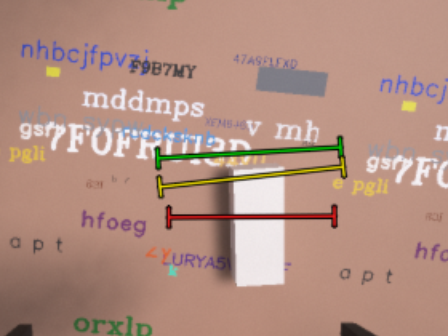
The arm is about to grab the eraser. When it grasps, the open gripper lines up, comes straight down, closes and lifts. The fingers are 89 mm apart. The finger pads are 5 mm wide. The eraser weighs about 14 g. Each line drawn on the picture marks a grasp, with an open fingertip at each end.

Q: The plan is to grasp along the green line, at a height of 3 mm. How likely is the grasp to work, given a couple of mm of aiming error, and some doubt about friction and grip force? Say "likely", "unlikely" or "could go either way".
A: unlikely
